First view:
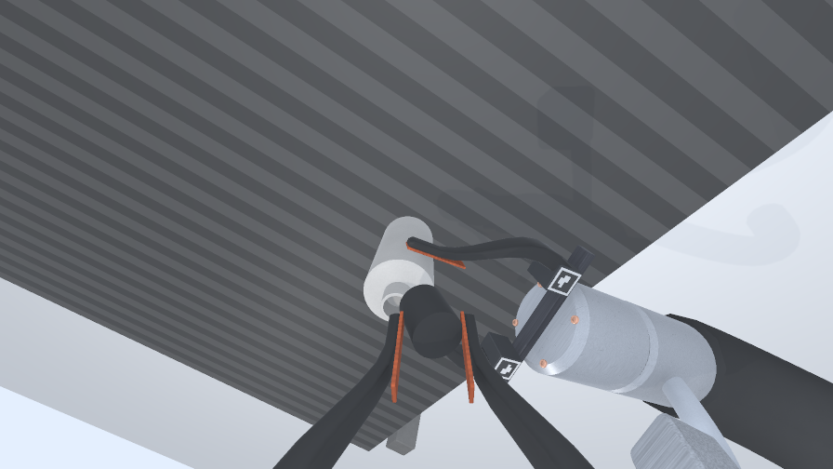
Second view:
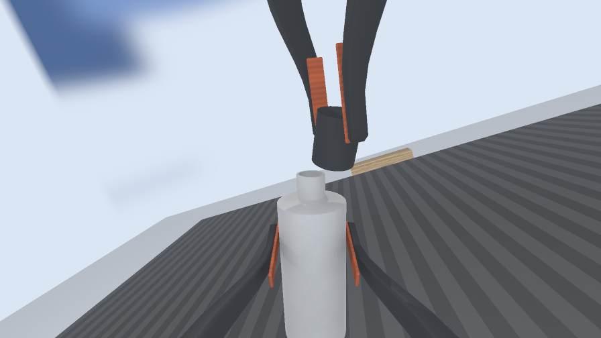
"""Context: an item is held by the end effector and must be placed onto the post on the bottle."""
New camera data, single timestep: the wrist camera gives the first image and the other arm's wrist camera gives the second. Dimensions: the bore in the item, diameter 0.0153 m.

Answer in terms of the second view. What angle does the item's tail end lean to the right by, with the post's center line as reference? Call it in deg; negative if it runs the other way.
8.0

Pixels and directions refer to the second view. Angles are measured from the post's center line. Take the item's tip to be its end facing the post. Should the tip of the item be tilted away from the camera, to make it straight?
No

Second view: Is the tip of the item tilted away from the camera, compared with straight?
Yes

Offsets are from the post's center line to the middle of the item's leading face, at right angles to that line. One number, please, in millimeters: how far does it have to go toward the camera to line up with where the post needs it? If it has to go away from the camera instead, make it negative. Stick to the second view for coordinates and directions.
-7.6 mm

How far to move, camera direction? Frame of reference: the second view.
7.6 mm away from the camera.

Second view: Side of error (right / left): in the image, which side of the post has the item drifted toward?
Right

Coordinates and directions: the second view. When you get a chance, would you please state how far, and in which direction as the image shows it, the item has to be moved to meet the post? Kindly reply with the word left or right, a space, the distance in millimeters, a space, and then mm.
left 10.8 mm

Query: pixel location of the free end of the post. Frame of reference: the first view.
(396, 307)

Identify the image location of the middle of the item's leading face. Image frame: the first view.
(421, 304)

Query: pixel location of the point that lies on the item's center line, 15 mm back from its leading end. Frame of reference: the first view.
(431, 323)

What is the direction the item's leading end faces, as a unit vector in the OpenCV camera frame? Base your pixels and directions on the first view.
[-0.26, -0.30, 0.92]

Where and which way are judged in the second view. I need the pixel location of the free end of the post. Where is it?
(310, 173)

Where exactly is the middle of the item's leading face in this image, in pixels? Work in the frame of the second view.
(332, 161)

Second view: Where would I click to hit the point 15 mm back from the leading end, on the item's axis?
(337, 130)

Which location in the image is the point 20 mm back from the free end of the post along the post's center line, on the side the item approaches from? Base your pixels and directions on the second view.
(309, 133)

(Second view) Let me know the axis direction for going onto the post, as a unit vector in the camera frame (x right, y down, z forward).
[0.04, 0.97, 0.23]

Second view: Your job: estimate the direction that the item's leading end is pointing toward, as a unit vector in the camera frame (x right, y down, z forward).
[-0.08, 0.88, 0.48]

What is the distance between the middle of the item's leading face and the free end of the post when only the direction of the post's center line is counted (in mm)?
7.5

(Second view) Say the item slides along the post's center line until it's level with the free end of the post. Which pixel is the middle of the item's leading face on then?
(332, 177)

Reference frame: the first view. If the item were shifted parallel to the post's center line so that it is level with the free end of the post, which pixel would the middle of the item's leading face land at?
(421, 296)

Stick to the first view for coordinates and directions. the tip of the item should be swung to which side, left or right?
right
